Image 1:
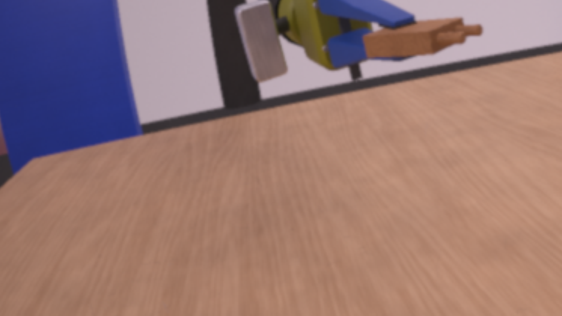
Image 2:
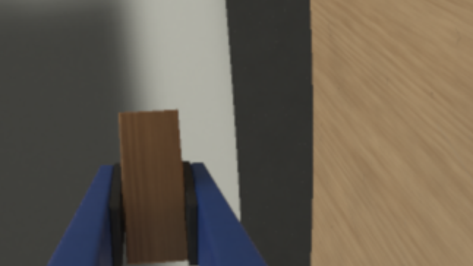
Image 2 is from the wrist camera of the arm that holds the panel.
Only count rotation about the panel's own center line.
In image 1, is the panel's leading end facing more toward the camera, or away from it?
Toward
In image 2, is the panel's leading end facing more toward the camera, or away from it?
Away
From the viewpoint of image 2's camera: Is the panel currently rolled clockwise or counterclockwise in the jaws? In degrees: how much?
2° counterclockwise
